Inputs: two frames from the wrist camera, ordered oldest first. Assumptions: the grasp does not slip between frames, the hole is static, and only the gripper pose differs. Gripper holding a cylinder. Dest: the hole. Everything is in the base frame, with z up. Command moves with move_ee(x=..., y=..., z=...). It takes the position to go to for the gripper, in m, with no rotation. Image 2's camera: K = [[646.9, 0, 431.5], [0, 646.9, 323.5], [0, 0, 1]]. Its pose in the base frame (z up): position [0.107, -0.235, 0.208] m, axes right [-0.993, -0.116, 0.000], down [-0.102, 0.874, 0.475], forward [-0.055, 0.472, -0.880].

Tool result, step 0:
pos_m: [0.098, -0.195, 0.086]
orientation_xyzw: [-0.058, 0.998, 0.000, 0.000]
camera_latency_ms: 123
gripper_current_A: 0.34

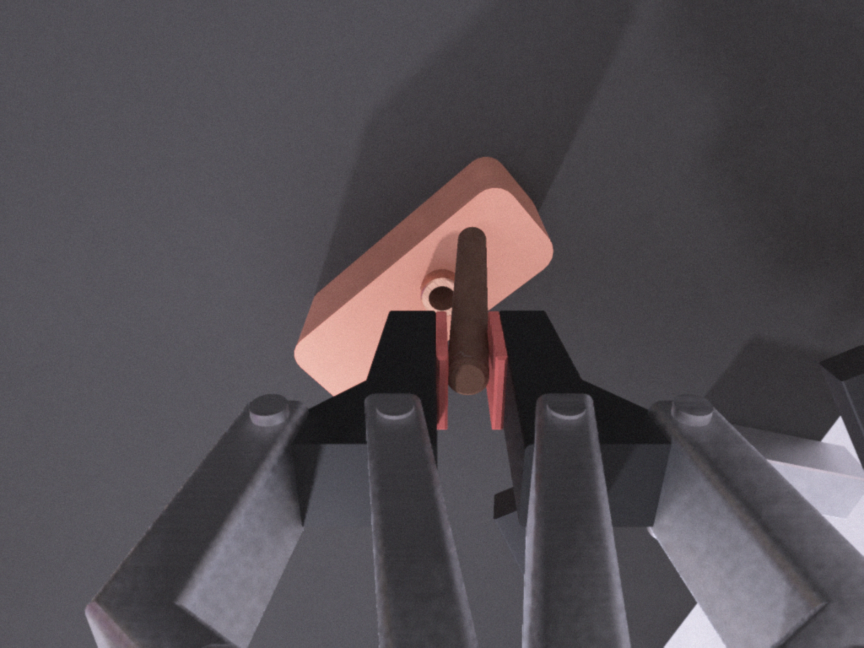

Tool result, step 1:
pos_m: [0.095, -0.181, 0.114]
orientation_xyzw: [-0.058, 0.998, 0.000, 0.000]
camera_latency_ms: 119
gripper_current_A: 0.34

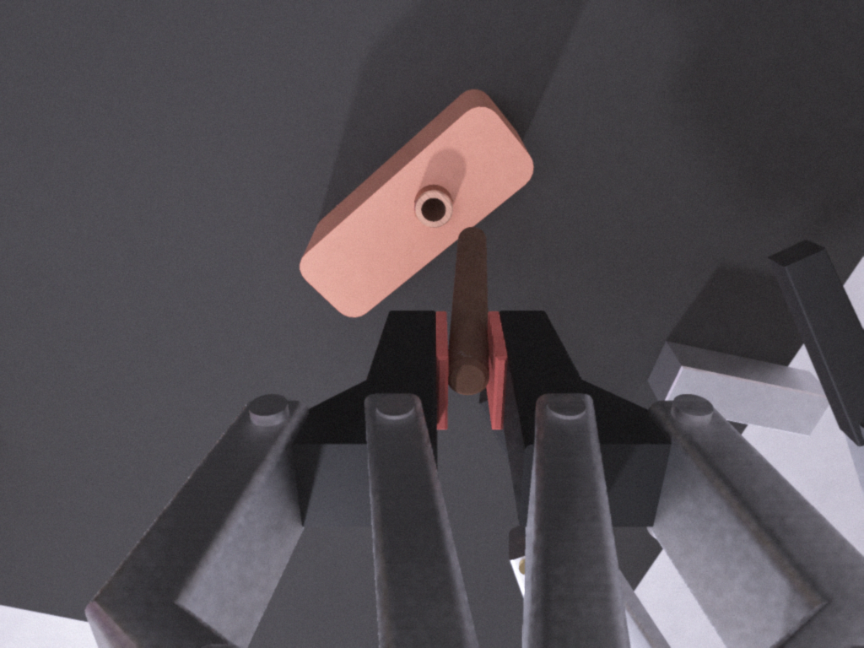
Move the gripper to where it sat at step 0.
move_ee(x=0.098, y=-0.195, z=0.086)
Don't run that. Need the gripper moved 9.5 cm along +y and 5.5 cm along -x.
move_ee(x=0.040, y=-0.086, z=0.114)
